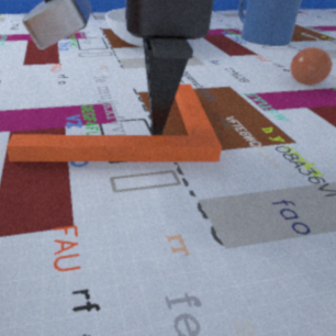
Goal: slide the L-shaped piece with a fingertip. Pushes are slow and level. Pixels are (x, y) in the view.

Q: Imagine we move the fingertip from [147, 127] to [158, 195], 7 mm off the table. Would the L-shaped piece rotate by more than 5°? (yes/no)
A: no
